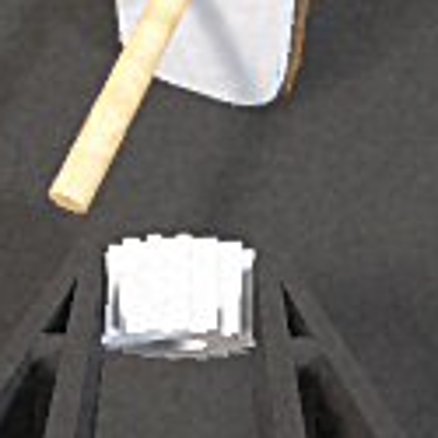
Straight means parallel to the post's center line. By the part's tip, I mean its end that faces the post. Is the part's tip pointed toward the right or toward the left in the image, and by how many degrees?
Toward the left, 21°
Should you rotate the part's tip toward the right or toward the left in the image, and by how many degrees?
Toward the right, 21°
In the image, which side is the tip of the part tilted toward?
Left
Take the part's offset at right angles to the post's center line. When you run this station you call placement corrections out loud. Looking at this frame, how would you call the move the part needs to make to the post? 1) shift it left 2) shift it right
1
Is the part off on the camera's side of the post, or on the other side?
the camera's side
